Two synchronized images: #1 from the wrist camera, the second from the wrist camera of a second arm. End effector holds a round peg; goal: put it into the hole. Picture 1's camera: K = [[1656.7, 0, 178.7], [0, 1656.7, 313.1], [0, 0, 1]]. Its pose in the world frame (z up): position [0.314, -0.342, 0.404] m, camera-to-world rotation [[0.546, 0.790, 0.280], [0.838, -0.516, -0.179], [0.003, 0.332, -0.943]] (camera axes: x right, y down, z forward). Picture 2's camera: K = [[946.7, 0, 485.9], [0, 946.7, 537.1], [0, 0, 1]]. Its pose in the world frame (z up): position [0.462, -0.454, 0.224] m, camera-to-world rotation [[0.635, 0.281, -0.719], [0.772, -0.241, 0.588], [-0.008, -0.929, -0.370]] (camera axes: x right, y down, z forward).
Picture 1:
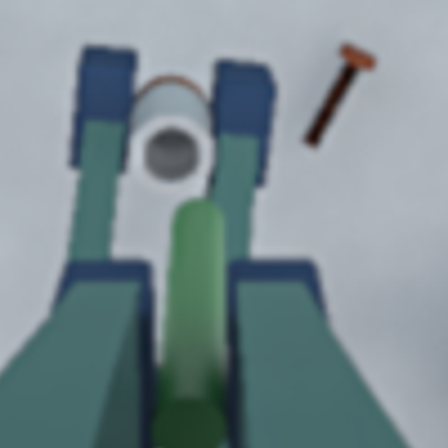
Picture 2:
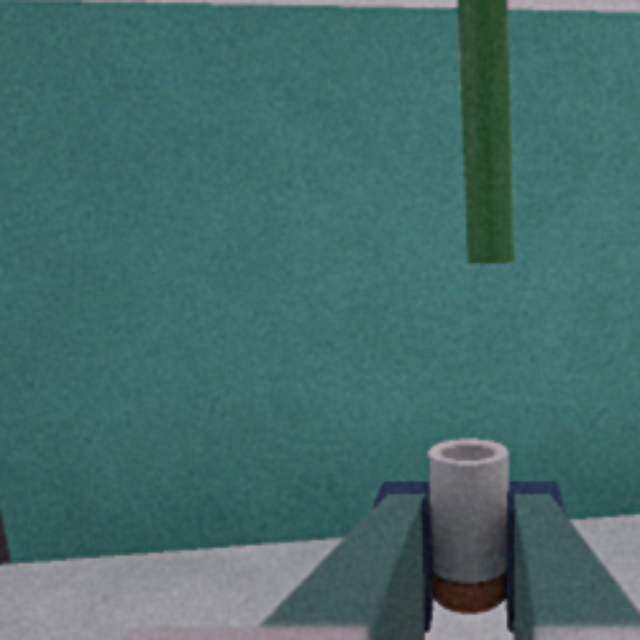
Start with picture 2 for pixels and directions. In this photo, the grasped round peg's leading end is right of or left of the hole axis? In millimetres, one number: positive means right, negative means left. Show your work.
Leading end at [490, 261], hole at [468, 451]
Gap along the axis ≈ 26.5 mm
Pushed straight in, it lands at [490, 452]
Its miss has a component of 21.7 px right
Scale that way ≈ 6.95 px/mm
Offset = 21.7 / 6.95 = 3.1 mm
Final answer: 3.1
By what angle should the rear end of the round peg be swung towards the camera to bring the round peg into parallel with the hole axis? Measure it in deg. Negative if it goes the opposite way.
3
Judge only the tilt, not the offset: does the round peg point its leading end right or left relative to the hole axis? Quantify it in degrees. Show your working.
Leading end at [490, 261]
20 mm back along its center line: [485, 95]
If it were straight, that would be at [490, 95]
The difference has a component of 5.3 px left
At about 8.04 px/mm, that's 5.3 / 8.04 = 0.7 mm
Its rear end leans asin(0.7 / 20) = 2° that way, so its leading end points right
Final answer: 2° right
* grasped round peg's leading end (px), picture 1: [197, 222]
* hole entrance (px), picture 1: [171, 156]
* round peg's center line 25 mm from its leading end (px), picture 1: [194, 285]
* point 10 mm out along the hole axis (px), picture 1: [171, 177]
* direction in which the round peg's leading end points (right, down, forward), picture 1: [0.02, -0.32, 0.95]
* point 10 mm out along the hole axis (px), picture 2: [468, 383]
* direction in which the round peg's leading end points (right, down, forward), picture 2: [0.03, 0.93, 0.36]
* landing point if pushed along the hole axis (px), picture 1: [193, 160]
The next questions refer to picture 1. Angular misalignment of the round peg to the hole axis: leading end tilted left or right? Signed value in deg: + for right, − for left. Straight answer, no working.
2
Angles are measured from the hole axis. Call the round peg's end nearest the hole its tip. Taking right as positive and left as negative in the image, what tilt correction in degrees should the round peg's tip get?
-2°
